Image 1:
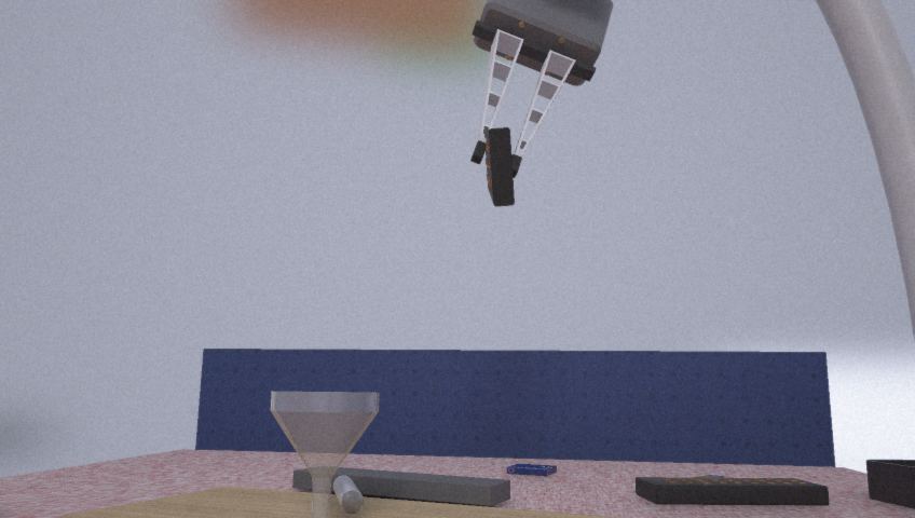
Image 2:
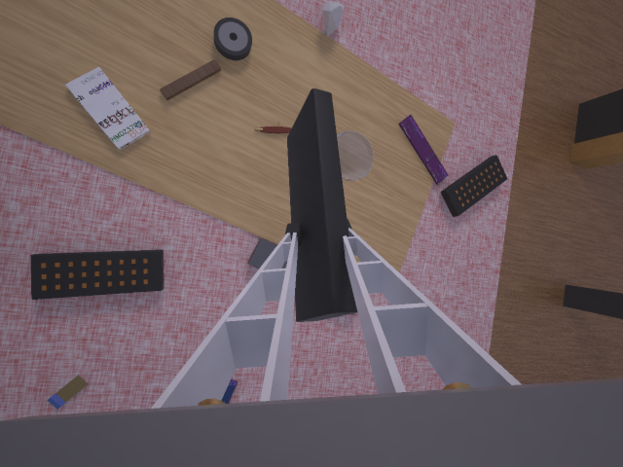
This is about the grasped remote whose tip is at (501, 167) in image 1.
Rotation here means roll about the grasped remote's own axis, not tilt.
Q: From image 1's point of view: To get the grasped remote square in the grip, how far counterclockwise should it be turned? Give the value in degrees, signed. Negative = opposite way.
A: -25
